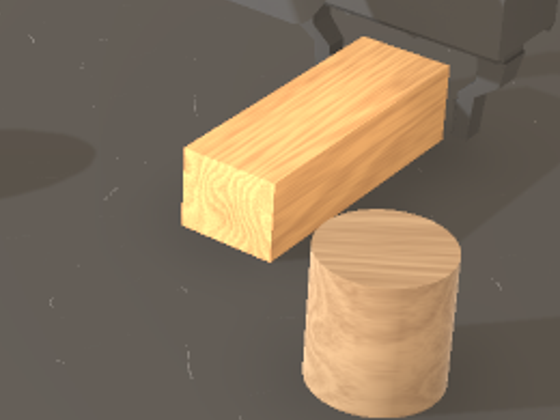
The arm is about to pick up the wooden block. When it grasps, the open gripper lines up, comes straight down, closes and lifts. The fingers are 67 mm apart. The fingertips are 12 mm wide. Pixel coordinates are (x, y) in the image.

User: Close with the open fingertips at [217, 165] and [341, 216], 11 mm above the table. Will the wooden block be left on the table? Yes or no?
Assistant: No
